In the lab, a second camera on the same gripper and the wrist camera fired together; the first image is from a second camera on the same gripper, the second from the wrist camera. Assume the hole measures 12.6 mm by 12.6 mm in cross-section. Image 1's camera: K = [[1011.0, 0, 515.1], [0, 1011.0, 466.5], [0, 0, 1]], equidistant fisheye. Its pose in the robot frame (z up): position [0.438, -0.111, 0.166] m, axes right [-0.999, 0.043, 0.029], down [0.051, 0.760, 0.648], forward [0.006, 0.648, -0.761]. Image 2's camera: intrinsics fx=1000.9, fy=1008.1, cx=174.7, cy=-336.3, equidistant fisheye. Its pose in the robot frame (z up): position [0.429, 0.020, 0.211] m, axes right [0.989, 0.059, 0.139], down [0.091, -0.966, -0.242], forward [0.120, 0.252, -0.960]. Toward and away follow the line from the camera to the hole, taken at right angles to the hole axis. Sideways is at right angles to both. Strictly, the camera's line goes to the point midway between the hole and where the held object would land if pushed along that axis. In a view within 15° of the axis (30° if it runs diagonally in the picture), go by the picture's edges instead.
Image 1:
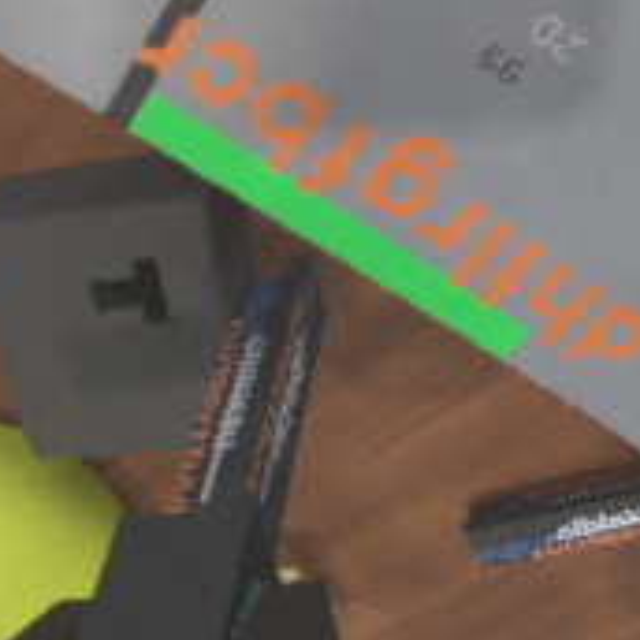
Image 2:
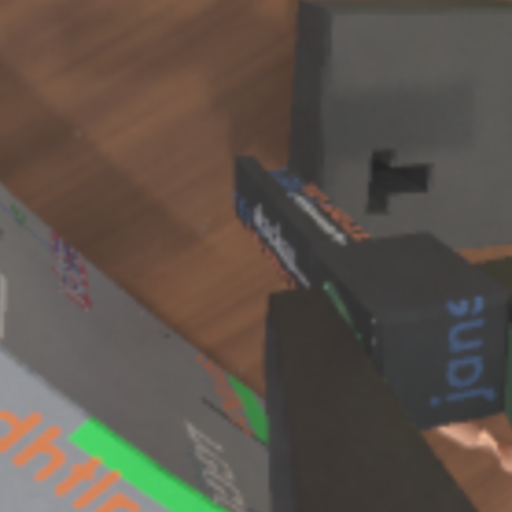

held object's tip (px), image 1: [285, 288]
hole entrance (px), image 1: [128, 295]
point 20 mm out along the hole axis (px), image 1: [92, 361]
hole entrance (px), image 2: [400, 181]
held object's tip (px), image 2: [264, 182]
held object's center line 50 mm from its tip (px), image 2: [342, 266]
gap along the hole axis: 0.0010 m
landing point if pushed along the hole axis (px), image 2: [263, 181]
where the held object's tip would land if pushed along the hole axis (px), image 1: [286, 285]
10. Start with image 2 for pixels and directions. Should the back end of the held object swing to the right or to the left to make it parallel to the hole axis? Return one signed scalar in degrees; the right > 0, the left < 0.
0
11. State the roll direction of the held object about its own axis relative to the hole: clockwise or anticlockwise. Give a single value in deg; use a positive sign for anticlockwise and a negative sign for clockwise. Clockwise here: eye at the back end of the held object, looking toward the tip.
+4
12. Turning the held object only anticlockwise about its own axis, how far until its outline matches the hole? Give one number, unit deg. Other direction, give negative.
-4
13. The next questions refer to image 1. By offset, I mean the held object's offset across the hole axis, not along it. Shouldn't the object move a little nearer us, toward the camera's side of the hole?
No
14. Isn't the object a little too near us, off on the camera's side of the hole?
Yes
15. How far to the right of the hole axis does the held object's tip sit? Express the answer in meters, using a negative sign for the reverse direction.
+0.0241
